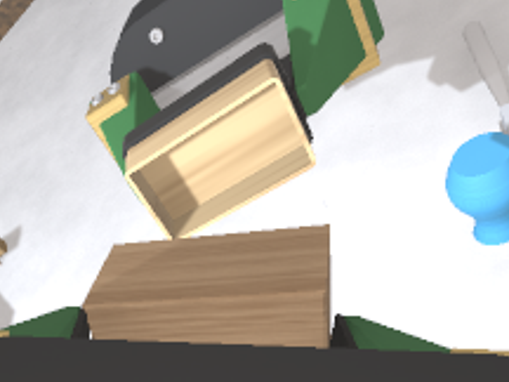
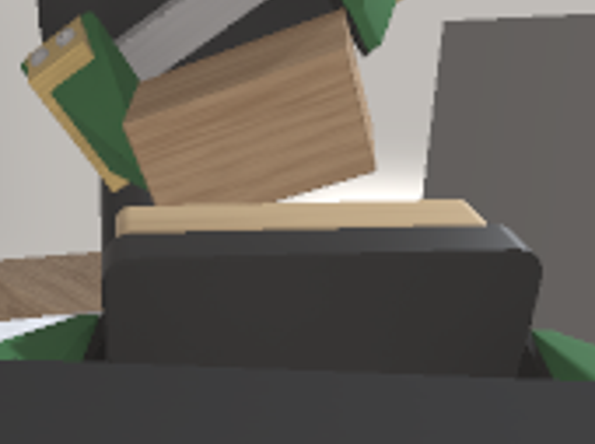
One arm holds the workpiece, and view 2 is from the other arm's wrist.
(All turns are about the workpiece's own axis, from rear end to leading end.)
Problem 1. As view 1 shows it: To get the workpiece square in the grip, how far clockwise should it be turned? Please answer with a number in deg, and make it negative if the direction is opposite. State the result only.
12
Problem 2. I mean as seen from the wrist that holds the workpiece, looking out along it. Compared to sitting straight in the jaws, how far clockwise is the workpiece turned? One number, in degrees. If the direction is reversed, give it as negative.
-12
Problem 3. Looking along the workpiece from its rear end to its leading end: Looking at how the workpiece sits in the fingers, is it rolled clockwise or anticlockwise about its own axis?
anticlockwise
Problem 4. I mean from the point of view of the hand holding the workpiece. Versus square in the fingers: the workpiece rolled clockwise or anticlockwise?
anticlockwise
